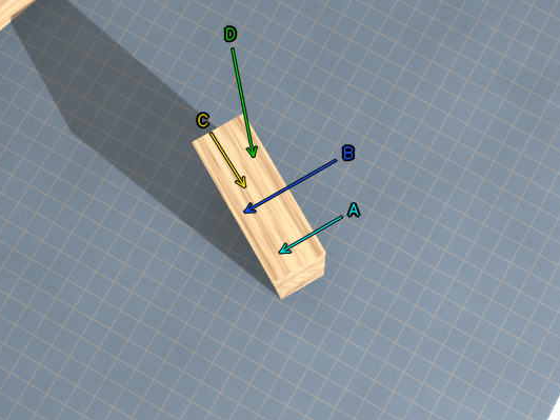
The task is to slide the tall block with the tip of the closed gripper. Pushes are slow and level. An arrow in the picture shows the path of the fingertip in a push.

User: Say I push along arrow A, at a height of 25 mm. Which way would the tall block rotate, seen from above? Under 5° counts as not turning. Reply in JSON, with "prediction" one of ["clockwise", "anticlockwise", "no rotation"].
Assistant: {"prediction": "clockwise"}
